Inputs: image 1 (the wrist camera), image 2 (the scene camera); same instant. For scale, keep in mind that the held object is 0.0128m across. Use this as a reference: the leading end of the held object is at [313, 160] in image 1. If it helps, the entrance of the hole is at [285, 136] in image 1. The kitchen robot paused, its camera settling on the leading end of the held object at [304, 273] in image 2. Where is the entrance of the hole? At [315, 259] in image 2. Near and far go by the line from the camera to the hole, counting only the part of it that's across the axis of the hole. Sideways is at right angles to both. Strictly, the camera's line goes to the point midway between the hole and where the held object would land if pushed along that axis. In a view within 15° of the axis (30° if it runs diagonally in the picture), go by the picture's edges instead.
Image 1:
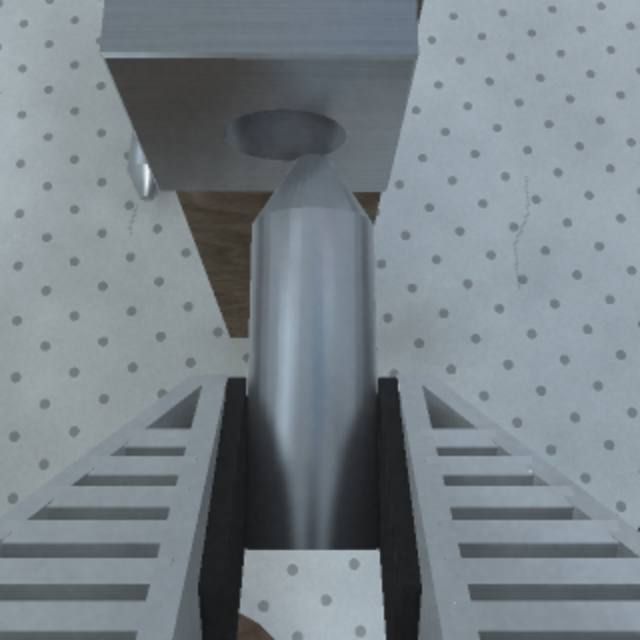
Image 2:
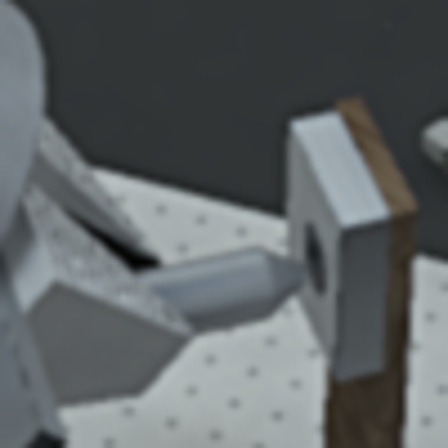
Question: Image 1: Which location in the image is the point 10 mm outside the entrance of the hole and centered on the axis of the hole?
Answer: [284, 223]
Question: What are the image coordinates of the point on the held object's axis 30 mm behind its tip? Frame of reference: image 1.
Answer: [312, 445]
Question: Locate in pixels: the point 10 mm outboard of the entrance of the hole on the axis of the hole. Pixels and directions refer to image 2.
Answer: [261, 271]
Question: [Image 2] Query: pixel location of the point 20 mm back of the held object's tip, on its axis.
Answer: [195, 298]
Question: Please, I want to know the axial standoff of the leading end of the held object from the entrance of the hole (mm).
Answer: 3 mm
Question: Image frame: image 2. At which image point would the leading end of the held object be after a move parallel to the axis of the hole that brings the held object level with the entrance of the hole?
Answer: [320, 269]
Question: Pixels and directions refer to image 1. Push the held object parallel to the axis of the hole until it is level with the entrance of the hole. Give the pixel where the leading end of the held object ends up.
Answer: [313, 135]
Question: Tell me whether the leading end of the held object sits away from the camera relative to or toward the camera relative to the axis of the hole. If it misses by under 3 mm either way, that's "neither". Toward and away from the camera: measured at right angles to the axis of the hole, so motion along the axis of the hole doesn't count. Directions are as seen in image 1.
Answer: neither
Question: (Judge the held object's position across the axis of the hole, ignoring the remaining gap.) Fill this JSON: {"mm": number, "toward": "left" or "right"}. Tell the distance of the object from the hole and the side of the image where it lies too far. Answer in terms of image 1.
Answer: {"mm": 3, "toward": "right"}
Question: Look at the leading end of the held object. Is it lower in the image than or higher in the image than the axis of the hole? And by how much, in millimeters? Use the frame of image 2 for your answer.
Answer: Lower, 2 mm
